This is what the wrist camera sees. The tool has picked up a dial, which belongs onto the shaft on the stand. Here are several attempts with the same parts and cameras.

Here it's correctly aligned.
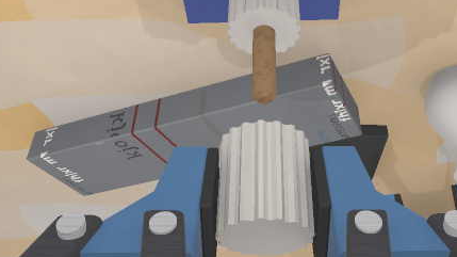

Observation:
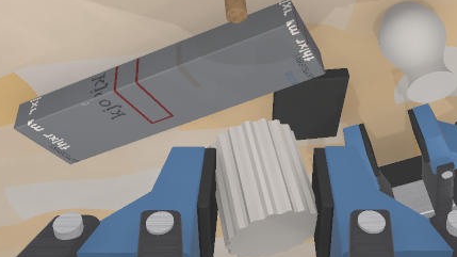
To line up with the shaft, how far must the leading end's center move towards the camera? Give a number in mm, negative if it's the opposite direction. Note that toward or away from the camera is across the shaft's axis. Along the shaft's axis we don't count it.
-0.1

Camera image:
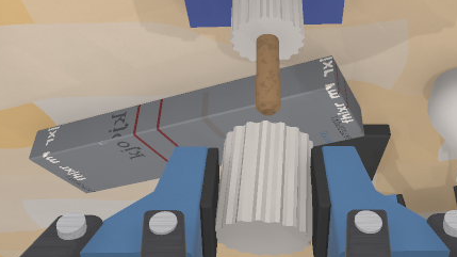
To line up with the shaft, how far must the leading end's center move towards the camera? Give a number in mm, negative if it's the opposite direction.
-1.6

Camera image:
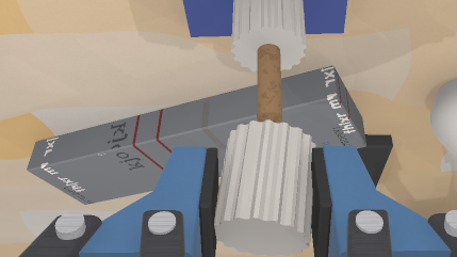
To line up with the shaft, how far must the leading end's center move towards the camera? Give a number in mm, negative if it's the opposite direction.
-1.3

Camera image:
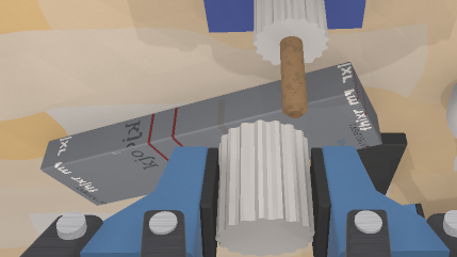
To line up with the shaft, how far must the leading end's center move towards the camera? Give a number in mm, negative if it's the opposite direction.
+0.1

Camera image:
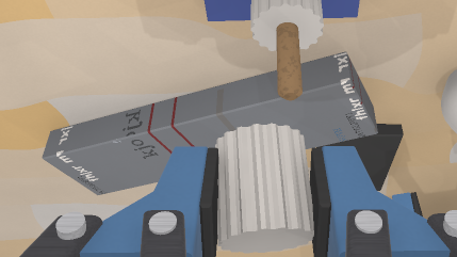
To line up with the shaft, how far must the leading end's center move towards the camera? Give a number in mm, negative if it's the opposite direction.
-0.8
